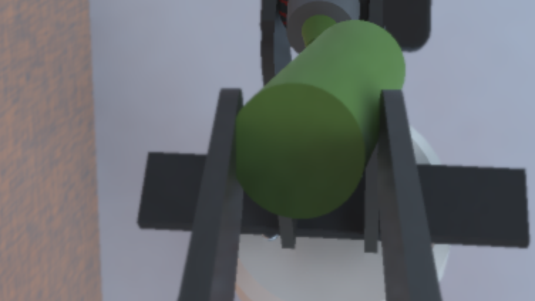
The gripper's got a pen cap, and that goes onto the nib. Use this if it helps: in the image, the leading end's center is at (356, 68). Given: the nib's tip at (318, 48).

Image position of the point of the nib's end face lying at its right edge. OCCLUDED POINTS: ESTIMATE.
(330, 49)
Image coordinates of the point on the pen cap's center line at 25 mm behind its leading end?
(334, 99)
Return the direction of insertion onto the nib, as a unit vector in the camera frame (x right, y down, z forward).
[0.08, -0.38, 0.92]
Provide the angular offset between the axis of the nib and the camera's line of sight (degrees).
28.3
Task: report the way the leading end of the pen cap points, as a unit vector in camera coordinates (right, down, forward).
[0.19, -0.08, 0.98]
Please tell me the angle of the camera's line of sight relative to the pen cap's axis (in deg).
13.8
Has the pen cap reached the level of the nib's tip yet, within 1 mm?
no
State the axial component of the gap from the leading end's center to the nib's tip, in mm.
9
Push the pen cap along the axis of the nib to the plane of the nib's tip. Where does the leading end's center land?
(357, 46)
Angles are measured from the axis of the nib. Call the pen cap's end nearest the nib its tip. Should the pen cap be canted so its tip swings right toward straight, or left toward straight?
Left
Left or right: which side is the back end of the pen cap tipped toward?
Left
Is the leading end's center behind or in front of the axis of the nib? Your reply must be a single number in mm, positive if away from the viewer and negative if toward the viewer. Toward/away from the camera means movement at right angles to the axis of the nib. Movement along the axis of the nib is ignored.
-1
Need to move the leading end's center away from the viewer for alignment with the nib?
yes
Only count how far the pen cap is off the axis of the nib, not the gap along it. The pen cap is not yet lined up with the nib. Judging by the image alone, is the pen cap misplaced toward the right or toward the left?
Toward the right
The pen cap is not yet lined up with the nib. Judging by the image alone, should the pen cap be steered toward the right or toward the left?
Toward the left
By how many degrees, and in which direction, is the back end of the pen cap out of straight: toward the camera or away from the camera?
17.2°, toward the camera
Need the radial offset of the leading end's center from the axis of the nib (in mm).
7
